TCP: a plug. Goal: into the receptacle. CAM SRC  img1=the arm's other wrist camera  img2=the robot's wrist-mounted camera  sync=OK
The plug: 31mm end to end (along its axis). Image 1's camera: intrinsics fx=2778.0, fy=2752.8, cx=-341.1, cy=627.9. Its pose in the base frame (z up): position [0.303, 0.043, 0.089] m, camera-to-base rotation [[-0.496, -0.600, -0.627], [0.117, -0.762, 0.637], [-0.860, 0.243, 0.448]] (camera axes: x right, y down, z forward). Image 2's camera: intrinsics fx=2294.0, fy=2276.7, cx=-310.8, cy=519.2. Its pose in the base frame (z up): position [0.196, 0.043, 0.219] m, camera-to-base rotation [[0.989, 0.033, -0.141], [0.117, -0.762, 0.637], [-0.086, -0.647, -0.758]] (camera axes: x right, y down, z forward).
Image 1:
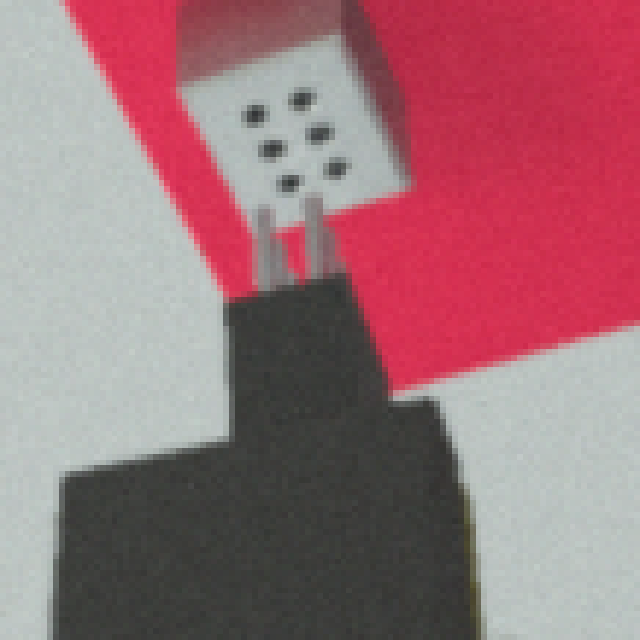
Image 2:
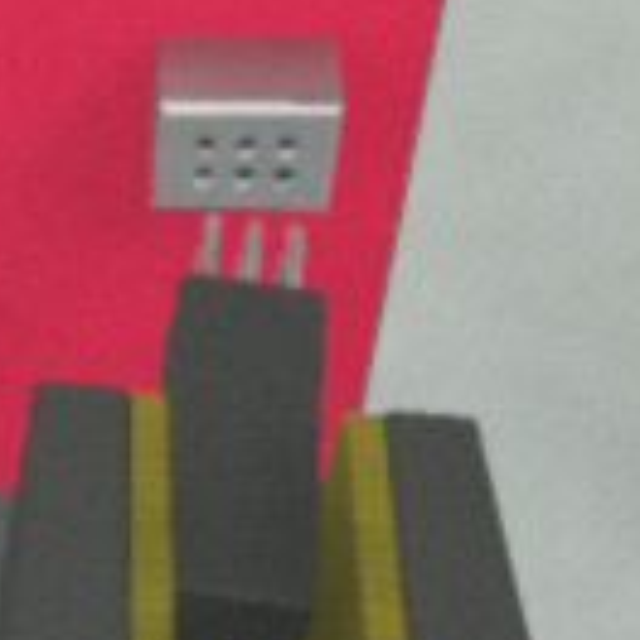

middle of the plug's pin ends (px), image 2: (249, 240)
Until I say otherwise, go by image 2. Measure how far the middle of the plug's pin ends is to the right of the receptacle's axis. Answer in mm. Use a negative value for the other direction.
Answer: 0
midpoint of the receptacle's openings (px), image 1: (297, 143)
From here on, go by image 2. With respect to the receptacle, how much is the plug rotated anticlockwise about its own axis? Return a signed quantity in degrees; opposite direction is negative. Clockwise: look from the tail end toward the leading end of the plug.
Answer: -5.4
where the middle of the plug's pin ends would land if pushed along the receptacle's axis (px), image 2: (244, 161)
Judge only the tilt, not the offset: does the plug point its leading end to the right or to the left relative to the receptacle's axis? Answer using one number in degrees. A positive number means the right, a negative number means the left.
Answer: +4.8
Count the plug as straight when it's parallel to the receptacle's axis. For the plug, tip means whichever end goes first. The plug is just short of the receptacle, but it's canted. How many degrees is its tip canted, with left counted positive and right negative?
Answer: -4.8°
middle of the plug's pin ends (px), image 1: (300, 239)
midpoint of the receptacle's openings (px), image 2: (244, 161)
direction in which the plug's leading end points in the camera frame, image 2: [0.20, -0.75, 0.63]
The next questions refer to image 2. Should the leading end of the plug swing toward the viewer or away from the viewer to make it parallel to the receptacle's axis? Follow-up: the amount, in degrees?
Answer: 1.2° toward
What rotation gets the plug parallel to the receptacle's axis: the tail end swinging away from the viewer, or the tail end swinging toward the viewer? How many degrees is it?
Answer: 1.2° away
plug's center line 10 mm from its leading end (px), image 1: (311, 388)
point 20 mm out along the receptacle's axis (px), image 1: (309, 412)
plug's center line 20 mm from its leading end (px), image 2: (232, 475)
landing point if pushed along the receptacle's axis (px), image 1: (296, 143)
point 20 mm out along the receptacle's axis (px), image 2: (257, 384)
